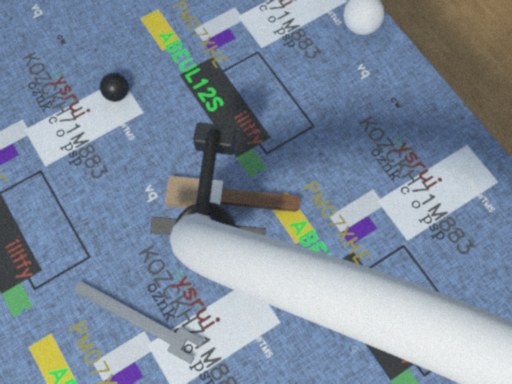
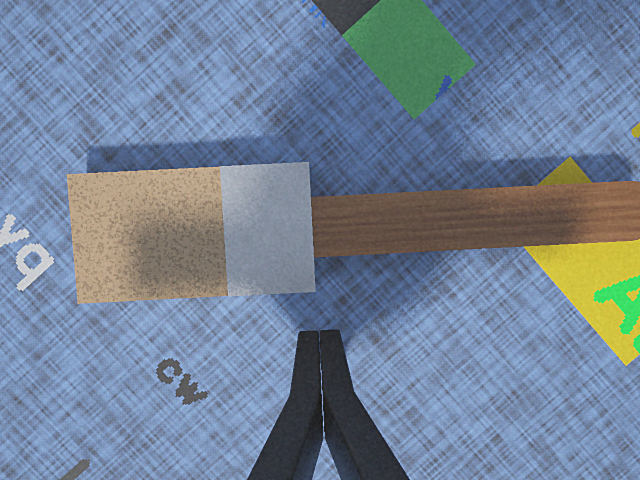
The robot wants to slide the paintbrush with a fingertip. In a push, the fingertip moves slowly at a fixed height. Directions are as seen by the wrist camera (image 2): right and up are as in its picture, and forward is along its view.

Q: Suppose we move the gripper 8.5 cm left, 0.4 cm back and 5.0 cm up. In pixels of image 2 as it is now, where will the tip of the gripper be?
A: (42, 192)

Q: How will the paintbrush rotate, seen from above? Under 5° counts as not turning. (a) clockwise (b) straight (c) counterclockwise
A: a

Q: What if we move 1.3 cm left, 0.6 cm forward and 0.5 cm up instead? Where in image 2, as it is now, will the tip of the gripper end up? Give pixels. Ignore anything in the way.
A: (280, 334)
